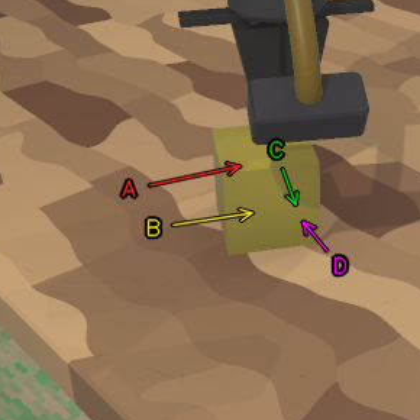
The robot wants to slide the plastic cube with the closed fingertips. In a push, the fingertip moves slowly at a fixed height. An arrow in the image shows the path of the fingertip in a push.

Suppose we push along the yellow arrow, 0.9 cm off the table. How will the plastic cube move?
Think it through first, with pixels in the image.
The push goes from [172, 225] to [251, 213].
In the image, it goes mostly right.
The center of mass is at [265, 185]. Projected to the push's height, it's at [266, 211].
The push's line passes through the center of mass.
Pushing right, through the center of mass, slides it with almost no turn.
Answer: It slides along with almost no turn.
